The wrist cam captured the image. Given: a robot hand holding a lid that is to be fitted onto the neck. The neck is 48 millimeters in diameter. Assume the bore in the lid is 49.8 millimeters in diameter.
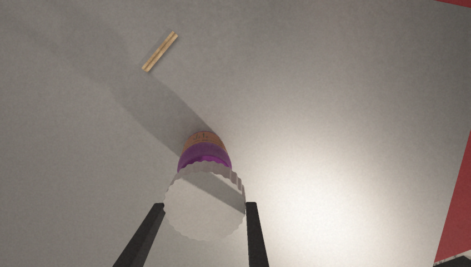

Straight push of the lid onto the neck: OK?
Not yet. Swing the lid's tail end 8° right and 8° towards the camera, pivoting on its leading end. Move the lid 1.2 mm left and 3.8 mm away from the camera. Then push it straight on.
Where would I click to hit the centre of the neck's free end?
[205, 181]
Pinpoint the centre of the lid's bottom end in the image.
[207, 194]
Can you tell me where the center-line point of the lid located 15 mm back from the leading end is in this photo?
[204, 208]
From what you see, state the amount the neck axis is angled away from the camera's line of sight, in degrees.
22°
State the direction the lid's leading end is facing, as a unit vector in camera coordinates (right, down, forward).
[0.00, -0.32, 0.95]
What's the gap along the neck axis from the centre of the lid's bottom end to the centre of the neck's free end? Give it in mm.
33.6 mm
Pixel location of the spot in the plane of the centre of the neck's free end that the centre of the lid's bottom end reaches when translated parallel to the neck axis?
[206, 177]
